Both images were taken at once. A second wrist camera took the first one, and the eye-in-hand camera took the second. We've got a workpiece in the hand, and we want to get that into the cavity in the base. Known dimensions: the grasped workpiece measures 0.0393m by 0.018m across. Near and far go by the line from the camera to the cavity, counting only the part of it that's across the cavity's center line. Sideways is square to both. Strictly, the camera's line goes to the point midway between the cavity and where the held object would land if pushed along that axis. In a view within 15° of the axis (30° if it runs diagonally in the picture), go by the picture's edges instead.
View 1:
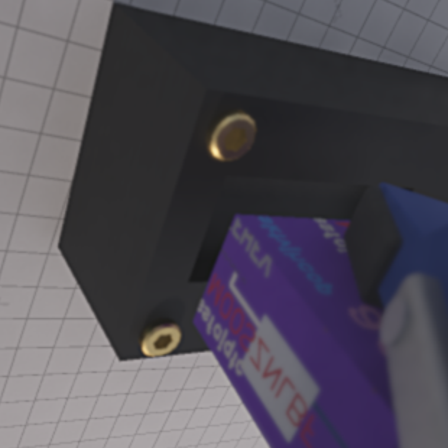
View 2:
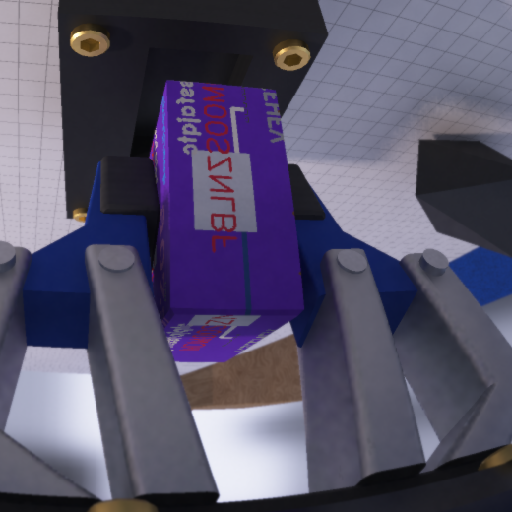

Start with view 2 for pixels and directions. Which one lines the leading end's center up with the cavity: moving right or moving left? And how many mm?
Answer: Left, 2.5 mm
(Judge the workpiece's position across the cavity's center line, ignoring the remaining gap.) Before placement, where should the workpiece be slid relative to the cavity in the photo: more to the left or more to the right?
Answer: It should be slid more to the left.
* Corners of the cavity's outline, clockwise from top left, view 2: (149, 47), (253, 55), (207, 161), (129, 157)
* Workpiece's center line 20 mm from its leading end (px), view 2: (203, 245)
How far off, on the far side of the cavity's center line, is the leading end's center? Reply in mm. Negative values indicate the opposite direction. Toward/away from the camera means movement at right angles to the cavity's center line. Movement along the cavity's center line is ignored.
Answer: -5.6
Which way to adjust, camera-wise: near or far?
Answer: Far.
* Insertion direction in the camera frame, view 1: [-0.47, -0.61, 0.64]
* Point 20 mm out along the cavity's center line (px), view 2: (188, 200)
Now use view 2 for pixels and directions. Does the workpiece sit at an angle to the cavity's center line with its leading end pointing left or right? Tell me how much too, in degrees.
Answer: Right, 0.7°
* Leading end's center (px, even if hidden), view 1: (322, 268)
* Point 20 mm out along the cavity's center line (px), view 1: (380, 307)
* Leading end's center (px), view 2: (198, 147)
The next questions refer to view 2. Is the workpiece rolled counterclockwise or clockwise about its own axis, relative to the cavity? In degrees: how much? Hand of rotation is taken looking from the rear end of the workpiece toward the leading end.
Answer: 0.0°
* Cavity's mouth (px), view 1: (307, 232)
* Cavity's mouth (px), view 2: (183, 113)
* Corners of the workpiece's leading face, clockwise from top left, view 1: (235, 216), (433, 226), (386, 306), (196, 314)
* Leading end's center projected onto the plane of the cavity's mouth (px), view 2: (194, 97)
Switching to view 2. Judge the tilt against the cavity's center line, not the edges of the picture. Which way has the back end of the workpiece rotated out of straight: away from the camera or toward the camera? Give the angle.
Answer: Toward the camera, 2.4°
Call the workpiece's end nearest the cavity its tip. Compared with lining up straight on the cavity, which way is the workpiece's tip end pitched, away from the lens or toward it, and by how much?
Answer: Away from the lens, 2.4°
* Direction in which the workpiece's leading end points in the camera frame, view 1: [-0.44, -0.63, 0.65]
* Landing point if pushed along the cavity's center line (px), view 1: (282, 226)
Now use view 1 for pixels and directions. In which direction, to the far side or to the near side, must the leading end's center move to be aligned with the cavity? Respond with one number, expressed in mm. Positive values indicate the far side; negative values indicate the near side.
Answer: 5.7
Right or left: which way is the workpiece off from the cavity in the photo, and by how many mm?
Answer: Left, 2.2 mm
